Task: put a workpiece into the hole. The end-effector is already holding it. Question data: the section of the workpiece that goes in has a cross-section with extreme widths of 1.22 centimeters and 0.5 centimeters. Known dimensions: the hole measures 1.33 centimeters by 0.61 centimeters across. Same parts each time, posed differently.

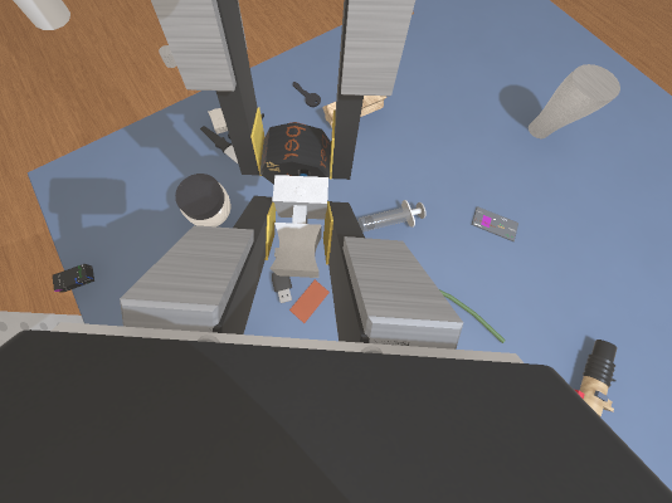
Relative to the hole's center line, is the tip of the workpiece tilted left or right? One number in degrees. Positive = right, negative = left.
0
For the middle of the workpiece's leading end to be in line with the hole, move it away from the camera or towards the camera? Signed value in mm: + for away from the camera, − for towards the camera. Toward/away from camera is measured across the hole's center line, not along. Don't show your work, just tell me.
0
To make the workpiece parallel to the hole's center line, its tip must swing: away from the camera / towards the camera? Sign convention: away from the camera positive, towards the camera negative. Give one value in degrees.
0

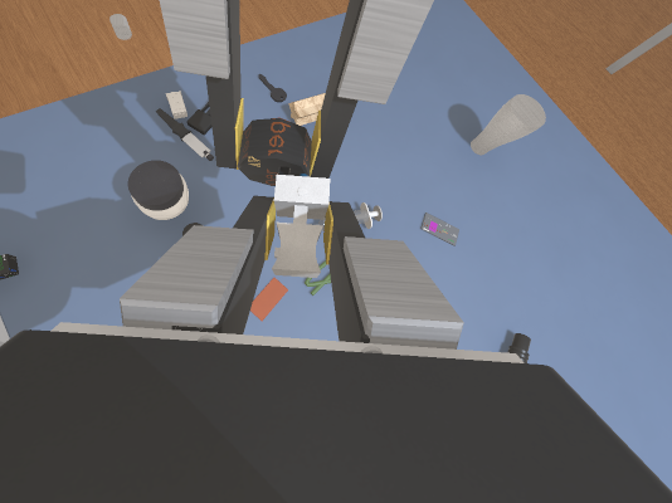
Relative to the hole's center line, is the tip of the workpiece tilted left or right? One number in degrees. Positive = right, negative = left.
0
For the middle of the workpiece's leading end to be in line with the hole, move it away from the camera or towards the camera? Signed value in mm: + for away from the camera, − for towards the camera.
-2
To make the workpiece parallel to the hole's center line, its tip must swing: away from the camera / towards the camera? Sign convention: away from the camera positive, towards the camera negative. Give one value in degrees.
0

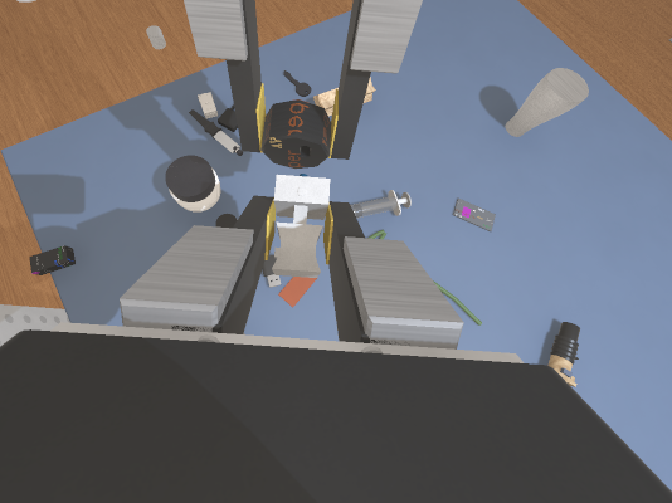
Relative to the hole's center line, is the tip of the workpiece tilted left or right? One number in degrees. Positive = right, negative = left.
0
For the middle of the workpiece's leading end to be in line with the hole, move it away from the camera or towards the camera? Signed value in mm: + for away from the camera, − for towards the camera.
0
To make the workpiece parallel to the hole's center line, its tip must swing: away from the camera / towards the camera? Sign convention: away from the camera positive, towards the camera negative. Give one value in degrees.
0
